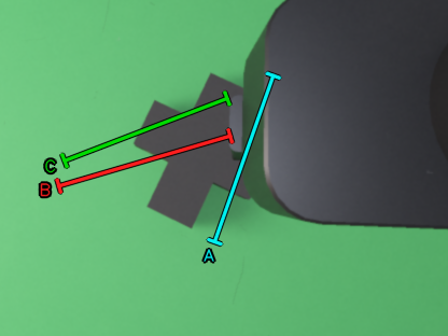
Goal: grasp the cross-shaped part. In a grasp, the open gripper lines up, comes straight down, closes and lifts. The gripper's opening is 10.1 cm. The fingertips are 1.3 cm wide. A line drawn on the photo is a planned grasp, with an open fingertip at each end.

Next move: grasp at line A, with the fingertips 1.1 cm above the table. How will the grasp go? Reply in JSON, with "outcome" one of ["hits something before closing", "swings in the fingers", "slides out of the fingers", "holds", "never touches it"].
{"outcome": "holds"}
